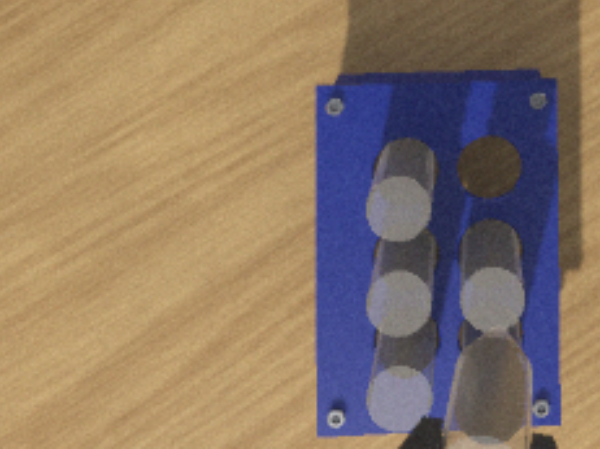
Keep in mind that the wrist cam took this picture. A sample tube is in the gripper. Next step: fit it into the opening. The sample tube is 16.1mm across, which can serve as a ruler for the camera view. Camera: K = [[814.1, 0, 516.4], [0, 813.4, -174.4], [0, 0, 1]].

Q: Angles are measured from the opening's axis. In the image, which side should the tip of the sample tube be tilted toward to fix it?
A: Left
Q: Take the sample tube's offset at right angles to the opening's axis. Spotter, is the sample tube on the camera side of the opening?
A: No
